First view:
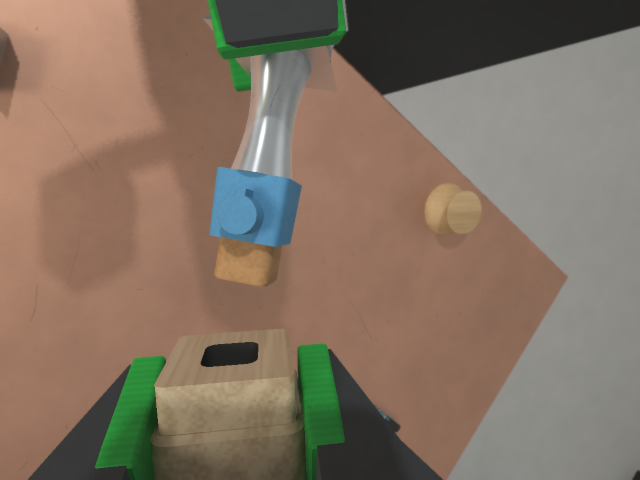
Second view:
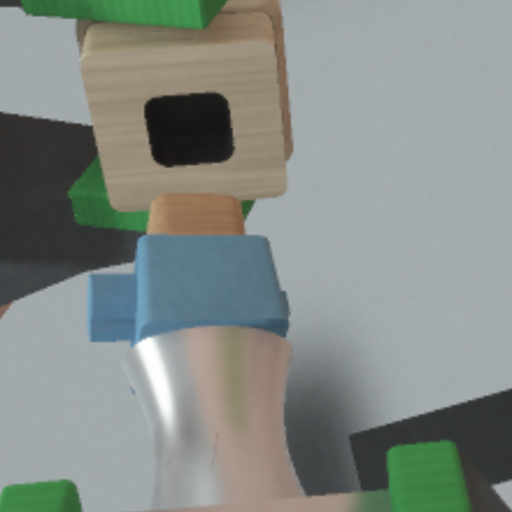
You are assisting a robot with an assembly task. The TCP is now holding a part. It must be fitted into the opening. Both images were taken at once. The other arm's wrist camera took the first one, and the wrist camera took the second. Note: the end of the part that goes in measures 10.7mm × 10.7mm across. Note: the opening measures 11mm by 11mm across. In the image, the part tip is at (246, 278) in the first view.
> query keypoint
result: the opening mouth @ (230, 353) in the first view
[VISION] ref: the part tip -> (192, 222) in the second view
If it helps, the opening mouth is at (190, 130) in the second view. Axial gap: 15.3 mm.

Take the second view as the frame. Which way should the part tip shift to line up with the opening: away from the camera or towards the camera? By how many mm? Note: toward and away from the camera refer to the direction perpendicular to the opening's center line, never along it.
3.9 mm towards
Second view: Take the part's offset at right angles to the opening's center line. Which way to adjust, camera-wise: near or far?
Near.
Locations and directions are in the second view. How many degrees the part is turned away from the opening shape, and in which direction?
14° clockwise
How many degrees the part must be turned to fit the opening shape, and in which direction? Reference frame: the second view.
14° counterclockwise
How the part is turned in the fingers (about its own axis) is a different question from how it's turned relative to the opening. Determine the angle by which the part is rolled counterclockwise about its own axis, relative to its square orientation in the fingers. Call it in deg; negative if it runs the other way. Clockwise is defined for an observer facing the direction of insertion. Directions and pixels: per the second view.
-15
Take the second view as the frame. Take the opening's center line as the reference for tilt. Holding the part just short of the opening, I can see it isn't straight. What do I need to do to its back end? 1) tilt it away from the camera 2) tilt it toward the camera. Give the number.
2
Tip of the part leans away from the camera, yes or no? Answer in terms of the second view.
No
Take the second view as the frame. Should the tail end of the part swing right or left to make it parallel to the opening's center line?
left
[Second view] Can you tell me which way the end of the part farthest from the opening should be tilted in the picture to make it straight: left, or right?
Left
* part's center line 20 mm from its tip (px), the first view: (262, 178)
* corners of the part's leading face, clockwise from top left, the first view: (212, 277), (230, 271), (276, 280), (264, 287)
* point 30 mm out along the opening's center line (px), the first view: (221, 205)
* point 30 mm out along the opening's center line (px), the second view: (187, 273)
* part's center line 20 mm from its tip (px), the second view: (209, 355)
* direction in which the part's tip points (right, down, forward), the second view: [-0.24, -0.73, 0.64]
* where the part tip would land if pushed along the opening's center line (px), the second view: (193, 155)
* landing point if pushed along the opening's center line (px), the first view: (250, 352)
